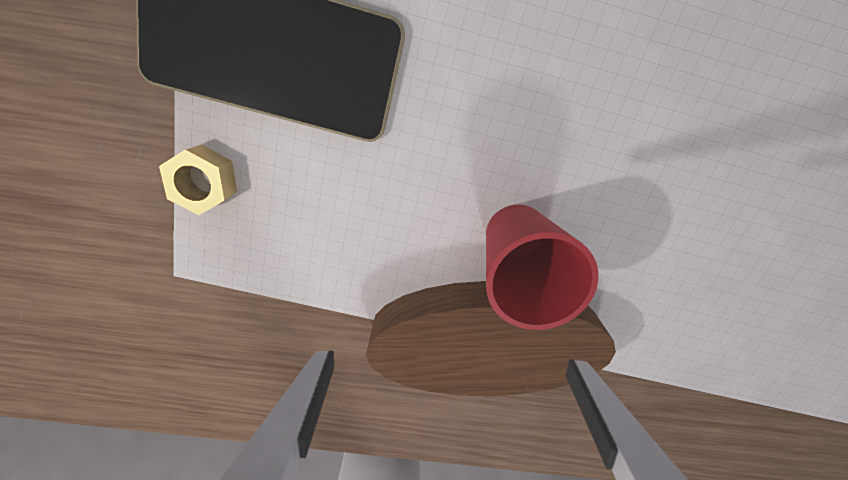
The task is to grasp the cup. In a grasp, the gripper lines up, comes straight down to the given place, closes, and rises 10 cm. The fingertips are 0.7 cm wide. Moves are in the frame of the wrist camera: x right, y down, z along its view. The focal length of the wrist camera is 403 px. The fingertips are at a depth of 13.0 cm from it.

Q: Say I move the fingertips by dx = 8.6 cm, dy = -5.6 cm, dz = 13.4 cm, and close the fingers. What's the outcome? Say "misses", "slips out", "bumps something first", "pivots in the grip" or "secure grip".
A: bumps something first

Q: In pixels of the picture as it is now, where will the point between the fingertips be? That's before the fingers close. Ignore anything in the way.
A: [568, 214]

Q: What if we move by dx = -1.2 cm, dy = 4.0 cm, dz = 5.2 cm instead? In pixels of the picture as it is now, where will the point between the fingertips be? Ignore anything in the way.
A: [416, 415]

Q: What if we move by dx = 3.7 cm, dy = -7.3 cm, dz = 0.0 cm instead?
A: [565, 134]

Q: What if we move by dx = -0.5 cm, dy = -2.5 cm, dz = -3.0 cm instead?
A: [436, 298]

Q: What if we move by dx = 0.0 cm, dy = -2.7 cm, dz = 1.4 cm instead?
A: [448, 275]
